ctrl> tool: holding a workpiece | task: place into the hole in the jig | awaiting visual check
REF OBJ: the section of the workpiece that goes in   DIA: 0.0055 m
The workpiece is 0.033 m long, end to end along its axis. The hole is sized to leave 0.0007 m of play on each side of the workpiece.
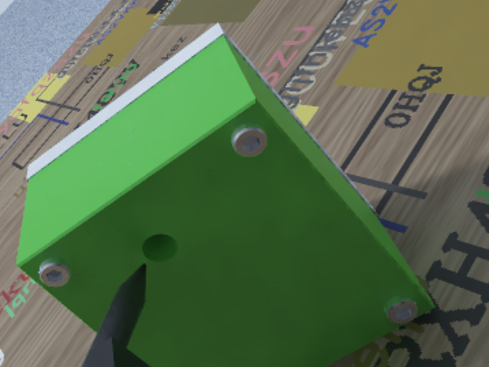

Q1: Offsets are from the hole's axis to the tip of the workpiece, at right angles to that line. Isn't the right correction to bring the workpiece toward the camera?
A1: Yes

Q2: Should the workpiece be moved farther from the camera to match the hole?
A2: No

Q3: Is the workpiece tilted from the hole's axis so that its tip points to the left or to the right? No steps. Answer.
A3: right

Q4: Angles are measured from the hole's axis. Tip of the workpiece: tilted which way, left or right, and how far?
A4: 21.8° to the right

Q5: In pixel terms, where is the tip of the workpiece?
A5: (144, 265)

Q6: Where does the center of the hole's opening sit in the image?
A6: (159, 248)

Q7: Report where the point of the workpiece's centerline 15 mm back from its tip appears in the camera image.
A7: (118, 325)

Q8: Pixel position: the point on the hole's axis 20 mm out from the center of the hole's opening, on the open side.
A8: (172, 334)

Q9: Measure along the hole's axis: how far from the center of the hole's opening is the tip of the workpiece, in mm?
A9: 2.0 mm

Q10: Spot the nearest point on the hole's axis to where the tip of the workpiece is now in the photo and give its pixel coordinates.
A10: (160, 255)

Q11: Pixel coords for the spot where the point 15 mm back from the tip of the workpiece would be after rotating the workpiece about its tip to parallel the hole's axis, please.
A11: (151, 329)

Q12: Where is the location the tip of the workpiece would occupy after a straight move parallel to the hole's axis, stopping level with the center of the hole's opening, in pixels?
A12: (143, 257)
